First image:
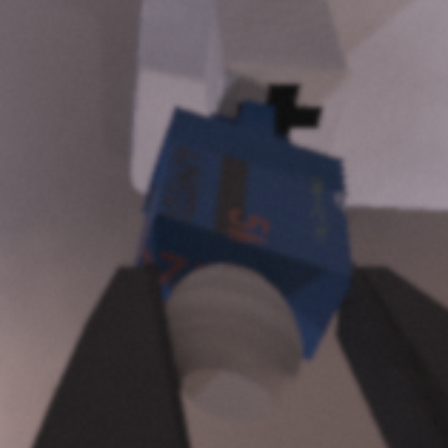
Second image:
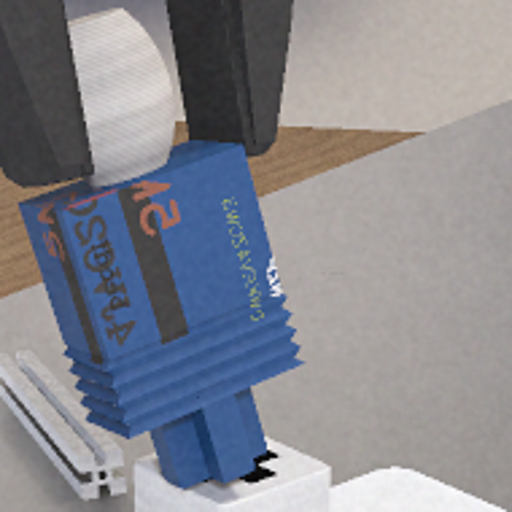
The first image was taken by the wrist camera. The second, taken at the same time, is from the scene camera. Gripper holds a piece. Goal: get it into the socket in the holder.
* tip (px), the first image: (246, 135)
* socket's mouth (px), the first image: (278, 116)
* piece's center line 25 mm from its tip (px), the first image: (241, 206)
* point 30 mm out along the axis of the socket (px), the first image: (300, 232)
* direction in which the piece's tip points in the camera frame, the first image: [0.22, -0.43, 0.88]
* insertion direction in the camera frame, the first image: [0.07, -0.62, 0.78]
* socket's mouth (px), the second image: (231, 463)
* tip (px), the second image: (217, 467)
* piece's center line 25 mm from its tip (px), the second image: (172, 318)
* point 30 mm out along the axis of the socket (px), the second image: (228, 283)
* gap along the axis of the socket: 2.1 mm
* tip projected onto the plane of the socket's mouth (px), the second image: (217, 480)
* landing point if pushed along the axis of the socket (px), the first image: (245, 128)
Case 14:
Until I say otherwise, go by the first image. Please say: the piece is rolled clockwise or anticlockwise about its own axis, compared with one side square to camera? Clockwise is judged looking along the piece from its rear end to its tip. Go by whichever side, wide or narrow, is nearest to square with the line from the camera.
clockwise
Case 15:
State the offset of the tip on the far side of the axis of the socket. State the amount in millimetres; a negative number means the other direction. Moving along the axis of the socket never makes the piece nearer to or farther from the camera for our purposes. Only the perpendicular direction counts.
1.9
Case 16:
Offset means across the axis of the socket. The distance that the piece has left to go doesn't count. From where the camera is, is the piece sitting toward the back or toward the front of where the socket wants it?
back
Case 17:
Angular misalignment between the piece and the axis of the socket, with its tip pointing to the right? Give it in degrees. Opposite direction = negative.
5
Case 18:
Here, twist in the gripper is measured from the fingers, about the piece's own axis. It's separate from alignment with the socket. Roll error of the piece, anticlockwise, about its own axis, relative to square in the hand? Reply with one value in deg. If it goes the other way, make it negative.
-13
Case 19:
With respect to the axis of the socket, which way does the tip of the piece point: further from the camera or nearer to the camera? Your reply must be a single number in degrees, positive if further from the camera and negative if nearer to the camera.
14
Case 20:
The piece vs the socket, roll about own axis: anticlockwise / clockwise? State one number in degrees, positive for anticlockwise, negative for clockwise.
-11
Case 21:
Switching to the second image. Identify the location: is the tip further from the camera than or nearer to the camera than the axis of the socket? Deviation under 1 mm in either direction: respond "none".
nearer
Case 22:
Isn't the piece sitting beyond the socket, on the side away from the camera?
No
